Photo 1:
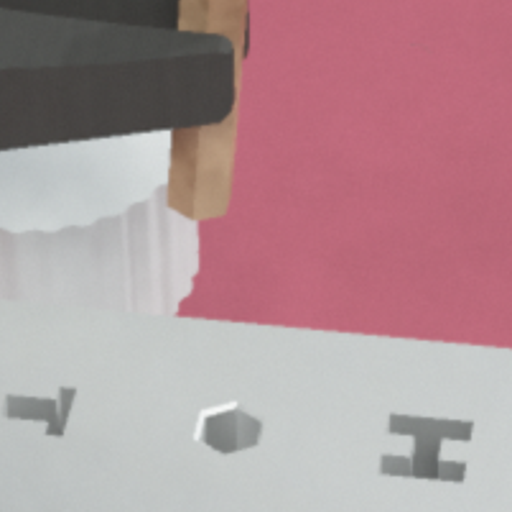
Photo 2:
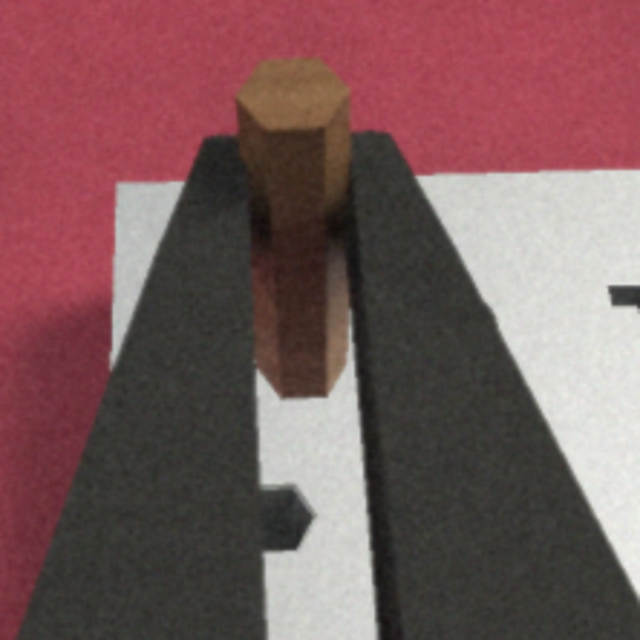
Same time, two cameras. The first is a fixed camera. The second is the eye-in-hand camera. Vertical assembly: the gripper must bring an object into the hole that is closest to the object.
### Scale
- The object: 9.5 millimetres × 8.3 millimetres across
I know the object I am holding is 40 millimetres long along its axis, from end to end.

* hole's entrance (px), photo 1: [230, 428]
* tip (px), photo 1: [198, 199]
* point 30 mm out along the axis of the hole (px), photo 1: [224, 274]
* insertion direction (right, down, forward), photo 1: [-0.01, 0.79, 0.61]
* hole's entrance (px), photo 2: [276, 517]
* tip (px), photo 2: [302, 365]
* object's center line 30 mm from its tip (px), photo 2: [295, 170]
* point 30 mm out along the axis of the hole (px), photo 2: [280, 410]
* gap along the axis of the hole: 45.1 mm
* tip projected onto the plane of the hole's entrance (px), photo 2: [291, 537]
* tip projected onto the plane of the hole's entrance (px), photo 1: [208, 435]

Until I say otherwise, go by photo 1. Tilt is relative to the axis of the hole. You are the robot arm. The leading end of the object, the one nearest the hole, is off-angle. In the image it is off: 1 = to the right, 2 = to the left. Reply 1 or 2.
2

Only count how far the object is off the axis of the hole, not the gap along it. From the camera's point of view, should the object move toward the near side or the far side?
Toward the far side.

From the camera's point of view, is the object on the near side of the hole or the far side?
The near side.

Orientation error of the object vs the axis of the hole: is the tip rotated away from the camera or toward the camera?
toward
